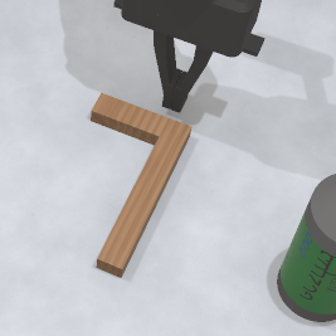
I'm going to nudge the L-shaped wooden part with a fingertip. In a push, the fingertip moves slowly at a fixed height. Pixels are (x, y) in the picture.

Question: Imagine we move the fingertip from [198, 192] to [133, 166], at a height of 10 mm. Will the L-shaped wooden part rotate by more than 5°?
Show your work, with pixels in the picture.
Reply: In the picture, it goes mostly left.
The center of mass is at [140, 171].
The push's line passes through the center of mass.
Pushing left, through the center of mass, slides it with almost no turn.
Answer: No
